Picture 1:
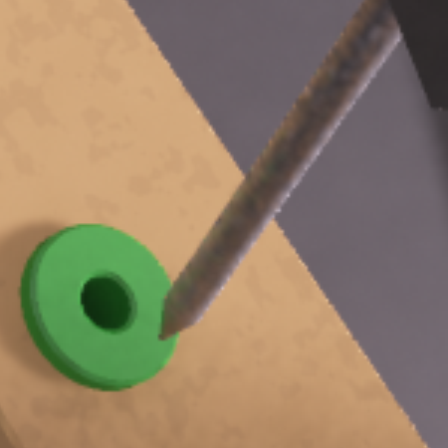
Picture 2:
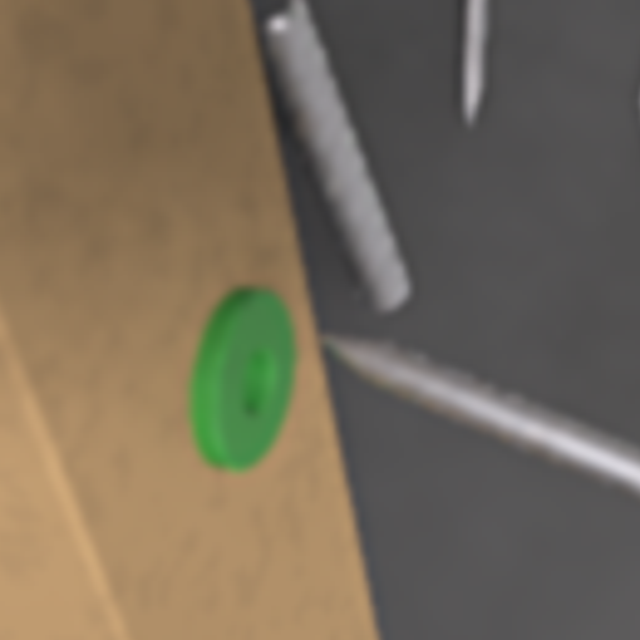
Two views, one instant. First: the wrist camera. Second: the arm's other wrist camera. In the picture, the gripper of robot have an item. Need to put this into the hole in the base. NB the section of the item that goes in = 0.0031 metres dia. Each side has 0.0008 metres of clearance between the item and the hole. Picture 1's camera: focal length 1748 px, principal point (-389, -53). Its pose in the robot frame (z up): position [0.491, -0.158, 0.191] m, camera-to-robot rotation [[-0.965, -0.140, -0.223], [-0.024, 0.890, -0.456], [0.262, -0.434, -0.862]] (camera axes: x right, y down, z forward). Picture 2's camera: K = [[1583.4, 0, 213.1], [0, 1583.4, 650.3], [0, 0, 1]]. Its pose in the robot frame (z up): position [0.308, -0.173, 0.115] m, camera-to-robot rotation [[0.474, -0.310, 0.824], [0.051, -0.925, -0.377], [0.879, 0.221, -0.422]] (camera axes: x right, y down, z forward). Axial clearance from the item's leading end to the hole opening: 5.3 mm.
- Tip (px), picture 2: (321, 337)
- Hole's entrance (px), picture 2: (259, 382)
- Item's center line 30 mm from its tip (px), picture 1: (319, 110)
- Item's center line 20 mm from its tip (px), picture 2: (579, 448)
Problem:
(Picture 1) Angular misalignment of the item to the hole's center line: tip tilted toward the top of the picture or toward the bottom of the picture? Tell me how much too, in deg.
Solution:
Down, 18 degrees
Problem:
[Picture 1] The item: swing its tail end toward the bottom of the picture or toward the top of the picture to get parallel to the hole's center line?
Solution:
Down
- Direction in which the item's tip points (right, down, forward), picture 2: [-0.89, -0.42, 0.19]
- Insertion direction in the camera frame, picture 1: [-0.26, 0.43, 0.86]
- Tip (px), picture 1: (161, 338)
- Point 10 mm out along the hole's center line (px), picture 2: (382, 403)
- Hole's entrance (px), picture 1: (108, 301)
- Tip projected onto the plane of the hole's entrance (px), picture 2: (255, 327)
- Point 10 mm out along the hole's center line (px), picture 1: (172, 268)
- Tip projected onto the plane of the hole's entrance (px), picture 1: (127, 354)
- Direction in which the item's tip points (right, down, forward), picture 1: [-0.13, 0.68, 0.73]
